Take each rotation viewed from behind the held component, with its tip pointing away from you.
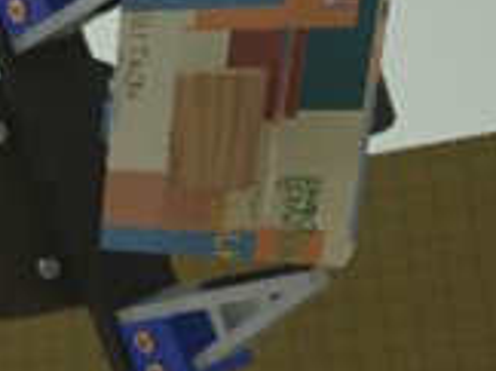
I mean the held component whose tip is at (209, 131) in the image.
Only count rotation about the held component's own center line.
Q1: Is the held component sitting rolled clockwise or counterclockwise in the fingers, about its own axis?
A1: Counterclockwise
